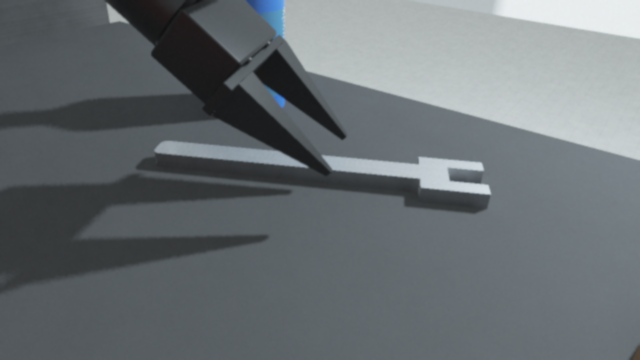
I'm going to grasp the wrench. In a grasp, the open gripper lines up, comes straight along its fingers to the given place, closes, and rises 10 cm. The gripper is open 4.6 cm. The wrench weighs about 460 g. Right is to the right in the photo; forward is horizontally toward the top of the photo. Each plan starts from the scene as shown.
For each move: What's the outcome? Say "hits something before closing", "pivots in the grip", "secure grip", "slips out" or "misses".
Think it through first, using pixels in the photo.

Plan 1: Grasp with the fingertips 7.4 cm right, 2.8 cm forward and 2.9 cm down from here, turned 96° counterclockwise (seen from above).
Open fingertips: (405, 172) and (471, 178)
Their height above the table: 0.4 cm
Way in: a finger hits the wrench at (403, 171).
Answer: hits something before closing

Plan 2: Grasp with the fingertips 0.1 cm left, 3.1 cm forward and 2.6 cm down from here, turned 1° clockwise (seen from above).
Open fingertips: (325, 182) and (339, 152)
Their height above the table: 0.7 cm
Way in: clear.
The fingers overlap it by 0.9 cm from their tips.
Width at the pads: 2.0 cm
Once gripped, the pads press on it about 5° from head-on.
Weight: about 460 g
Center of mass: (331, 170)
The pads can hold that.
Answer: secure grip
